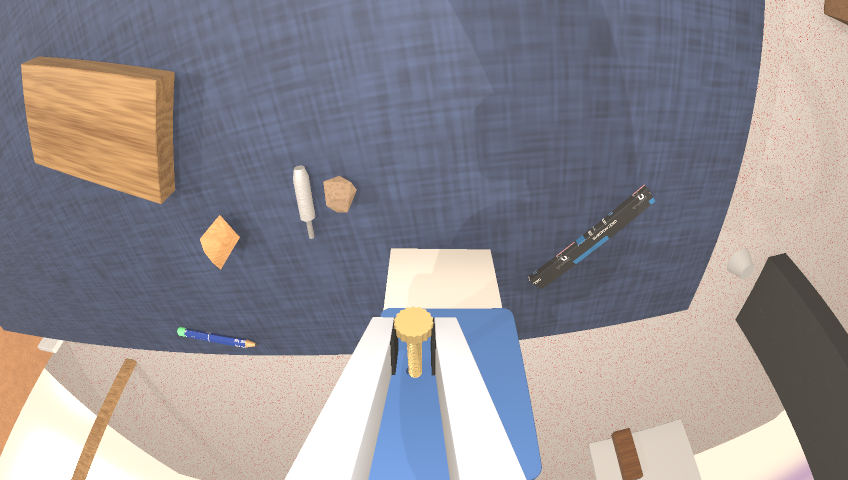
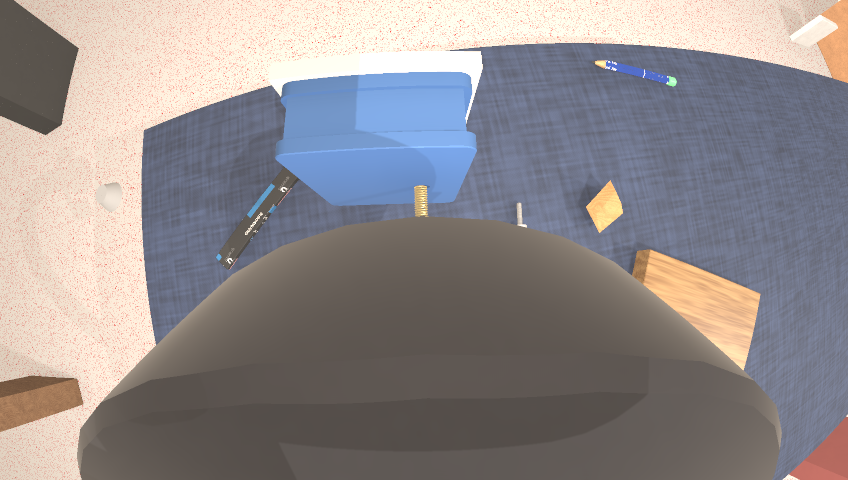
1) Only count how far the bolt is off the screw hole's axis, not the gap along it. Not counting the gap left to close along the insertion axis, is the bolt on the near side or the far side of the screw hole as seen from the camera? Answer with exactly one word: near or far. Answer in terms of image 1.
near
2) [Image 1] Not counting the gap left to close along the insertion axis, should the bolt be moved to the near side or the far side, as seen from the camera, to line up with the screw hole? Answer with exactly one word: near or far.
far
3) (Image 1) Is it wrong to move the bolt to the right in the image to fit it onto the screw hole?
Yes
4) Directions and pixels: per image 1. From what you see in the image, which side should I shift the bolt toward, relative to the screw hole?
The left
